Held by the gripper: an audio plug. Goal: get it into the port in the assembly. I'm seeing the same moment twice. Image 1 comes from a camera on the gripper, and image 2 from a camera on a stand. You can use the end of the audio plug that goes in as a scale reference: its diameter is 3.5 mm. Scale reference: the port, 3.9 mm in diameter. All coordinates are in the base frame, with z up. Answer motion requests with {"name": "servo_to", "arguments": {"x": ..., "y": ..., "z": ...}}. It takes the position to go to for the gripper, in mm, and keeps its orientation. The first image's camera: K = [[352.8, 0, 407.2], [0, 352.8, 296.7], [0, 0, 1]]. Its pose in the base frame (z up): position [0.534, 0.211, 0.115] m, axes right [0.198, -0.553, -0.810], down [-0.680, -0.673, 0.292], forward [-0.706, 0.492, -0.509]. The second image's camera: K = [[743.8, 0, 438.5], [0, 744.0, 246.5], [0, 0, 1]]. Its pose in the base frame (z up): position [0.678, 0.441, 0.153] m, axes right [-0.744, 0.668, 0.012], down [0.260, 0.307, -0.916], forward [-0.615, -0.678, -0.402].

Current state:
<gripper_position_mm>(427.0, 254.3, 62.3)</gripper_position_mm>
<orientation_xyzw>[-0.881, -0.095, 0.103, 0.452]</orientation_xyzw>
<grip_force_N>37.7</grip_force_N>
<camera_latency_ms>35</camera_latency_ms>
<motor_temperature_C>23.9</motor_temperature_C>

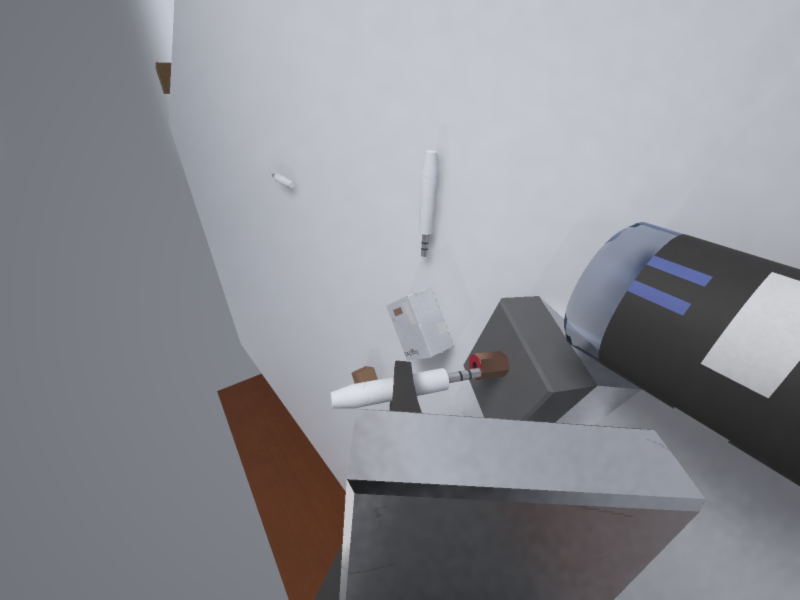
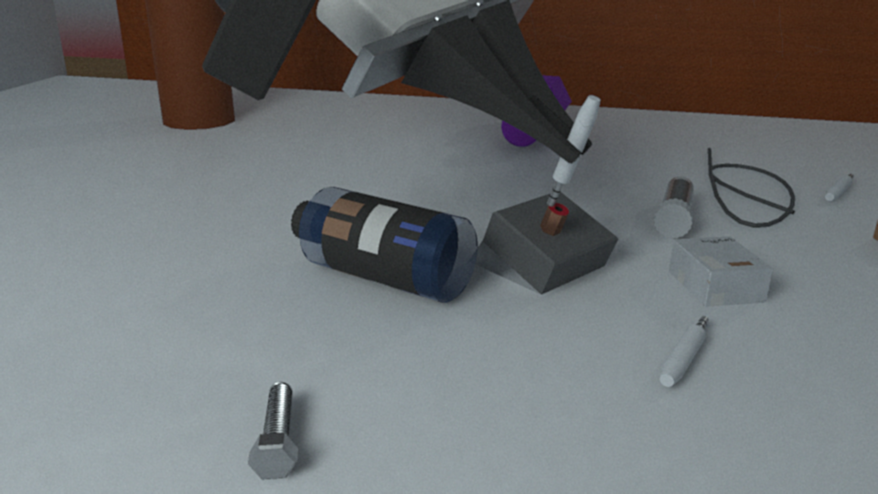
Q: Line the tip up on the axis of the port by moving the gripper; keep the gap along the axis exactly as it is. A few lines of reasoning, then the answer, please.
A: Now at (427.0, 254.3, 62.3)
Move by (-2.1, 3.4, -1.2)
x: 427.0 - 2.1 = 424.9
y: 254.3 + 3.4 = 257.7
z: 62.3 - 1.2 = 61.1
Final answer: {"name": "servo_to", "arguments": {"x": 424.9, "y": 257.7, "z": 61.1}}

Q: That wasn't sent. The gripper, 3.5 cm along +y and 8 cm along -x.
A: {"name": "servo_to", "arguments": {"x": 347.0, "y": 289.3, "z": 62.3}}
